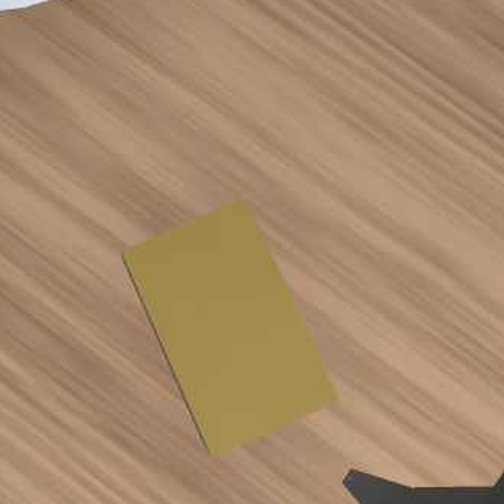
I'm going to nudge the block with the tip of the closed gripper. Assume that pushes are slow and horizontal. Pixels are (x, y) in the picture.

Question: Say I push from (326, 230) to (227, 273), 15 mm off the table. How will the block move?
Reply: It slides, and turns counterclockwise by about 20° (seen from above).
